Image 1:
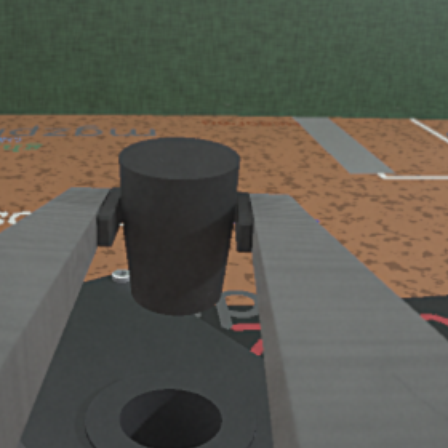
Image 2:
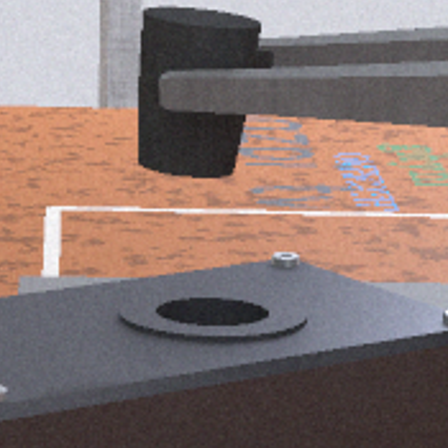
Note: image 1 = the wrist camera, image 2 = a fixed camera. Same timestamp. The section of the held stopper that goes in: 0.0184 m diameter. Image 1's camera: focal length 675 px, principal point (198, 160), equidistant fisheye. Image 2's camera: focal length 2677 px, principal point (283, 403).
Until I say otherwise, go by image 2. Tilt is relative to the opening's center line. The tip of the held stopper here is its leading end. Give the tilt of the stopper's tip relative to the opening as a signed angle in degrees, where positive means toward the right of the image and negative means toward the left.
-4°

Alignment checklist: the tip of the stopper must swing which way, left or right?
right

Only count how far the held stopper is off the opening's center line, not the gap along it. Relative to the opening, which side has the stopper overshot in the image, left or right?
Left

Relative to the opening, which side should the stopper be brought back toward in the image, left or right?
Right

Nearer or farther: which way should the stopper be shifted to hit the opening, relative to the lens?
Nearer

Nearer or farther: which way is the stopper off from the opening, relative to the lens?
Farther
